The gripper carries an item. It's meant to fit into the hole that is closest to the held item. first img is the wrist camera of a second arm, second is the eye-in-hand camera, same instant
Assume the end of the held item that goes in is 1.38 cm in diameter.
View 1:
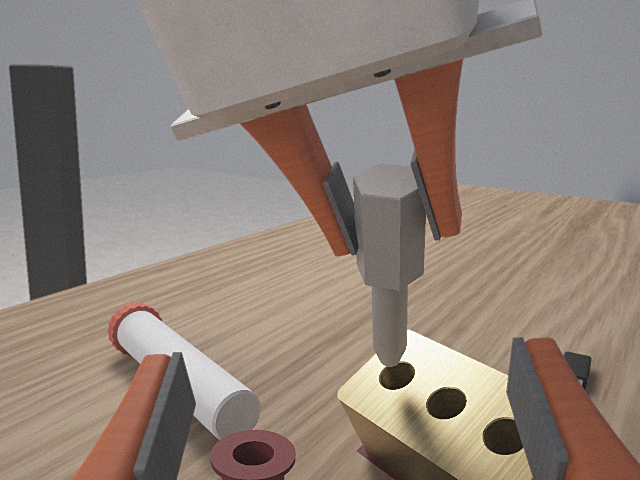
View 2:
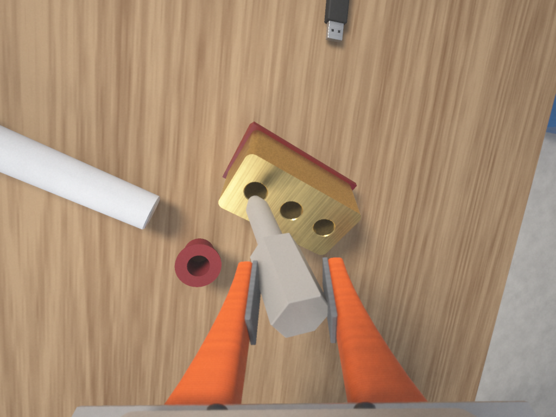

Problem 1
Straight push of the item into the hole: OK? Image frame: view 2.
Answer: Not yet. Tilt the item's tail end 17° left and 5° away from the camera, pivoting on its tip. Then guide it straight in.

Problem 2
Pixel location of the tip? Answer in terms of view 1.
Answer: (389, 359)

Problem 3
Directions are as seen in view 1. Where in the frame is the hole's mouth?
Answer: (396, 375)

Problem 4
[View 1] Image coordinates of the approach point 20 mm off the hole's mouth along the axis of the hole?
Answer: (382, 341)

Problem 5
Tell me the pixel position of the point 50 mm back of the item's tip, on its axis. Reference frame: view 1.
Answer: (389, 264)

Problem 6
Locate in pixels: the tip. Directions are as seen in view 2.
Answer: (254, 201)

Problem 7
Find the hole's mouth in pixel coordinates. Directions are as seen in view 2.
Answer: (255, 192)

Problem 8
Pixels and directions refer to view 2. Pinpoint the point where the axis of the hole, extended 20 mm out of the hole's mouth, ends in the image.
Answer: (252, 210)

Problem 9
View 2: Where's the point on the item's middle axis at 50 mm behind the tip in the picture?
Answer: (276, 255)

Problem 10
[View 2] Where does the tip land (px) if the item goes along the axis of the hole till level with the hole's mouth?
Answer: (255, 192)

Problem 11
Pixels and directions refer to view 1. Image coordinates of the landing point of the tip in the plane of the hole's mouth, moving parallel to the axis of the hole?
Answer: (396, 375)

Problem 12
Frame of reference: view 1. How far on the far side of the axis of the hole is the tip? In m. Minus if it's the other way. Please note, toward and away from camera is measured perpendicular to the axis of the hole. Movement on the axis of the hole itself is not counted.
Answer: 0.000
